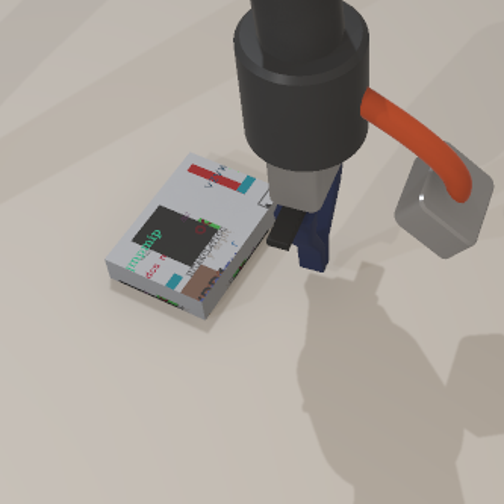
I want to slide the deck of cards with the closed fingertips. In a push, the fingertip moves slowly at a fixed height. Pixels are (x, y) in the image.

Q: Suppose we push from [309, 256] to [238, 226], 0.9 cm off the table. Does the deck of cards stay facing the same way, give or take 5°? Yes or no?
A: No
